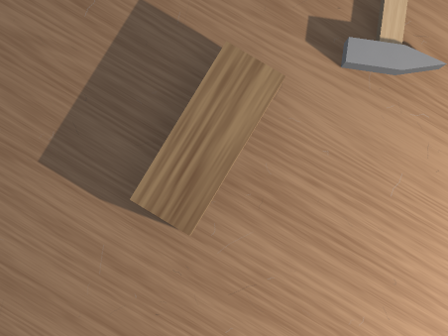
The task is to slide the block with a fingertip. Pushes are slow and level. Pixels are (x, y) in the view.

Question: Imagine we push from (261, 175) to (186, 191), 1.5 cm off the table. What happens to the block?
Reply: It slides, and turns clockwise by about 20° (seen from above).
